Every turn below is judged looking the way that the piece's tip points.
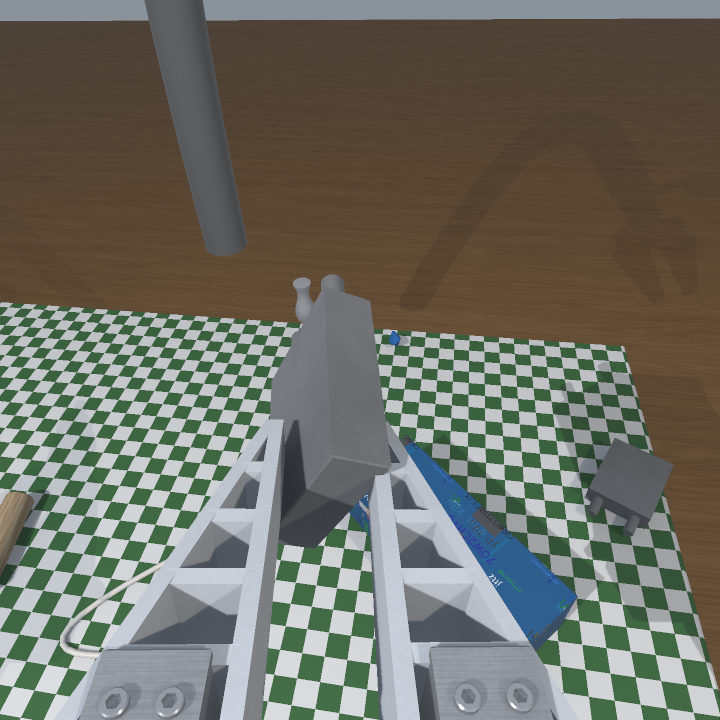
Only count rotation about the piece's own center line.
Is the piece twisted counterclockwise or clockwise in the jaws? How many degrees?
23° clockwise
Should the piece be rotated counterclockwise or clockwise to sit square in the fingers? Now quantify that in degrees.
23° counterclockwise
